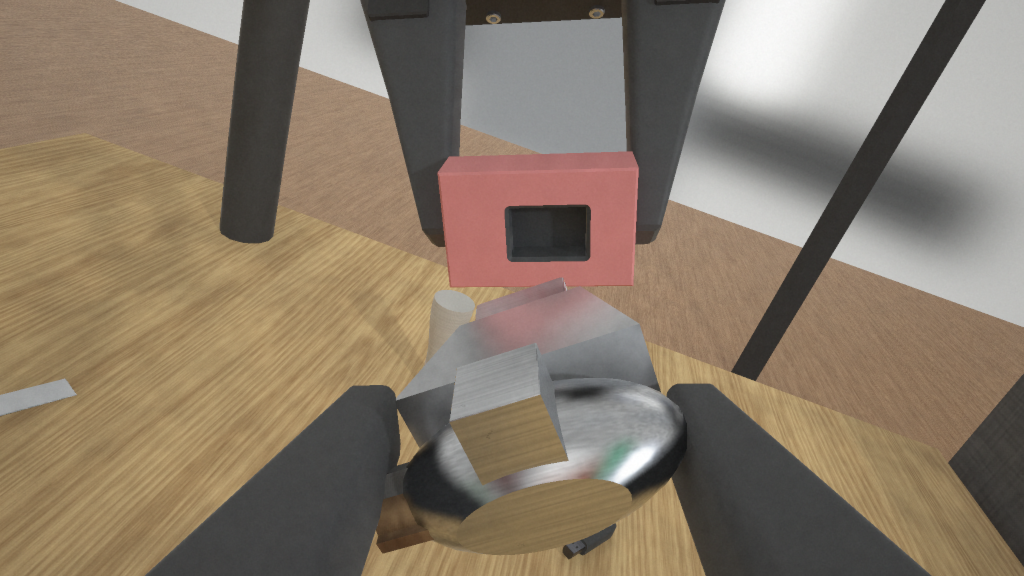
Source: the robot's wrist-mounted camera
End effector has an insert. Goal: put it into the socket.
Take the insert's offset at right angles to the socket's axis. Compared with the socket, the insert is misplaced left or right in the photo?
Left
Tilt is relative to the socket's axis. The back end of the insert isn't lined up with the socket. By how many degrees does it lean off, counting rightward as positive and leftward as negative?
+5°
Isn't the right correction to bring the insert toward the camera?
Yes
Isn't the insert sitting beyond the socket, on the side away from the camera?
Yes
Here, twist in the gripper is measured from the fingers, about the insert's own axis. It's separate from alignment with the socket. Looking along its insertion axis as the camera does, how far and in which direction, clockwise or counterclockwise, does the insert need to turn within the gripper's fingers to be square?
It needs to turn 19° clockwise in the fingers.
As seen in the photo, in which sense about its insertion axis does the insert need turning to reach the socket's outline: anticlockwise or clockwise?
clockwise
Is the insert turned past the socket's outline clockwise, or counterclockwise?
counterclockwise
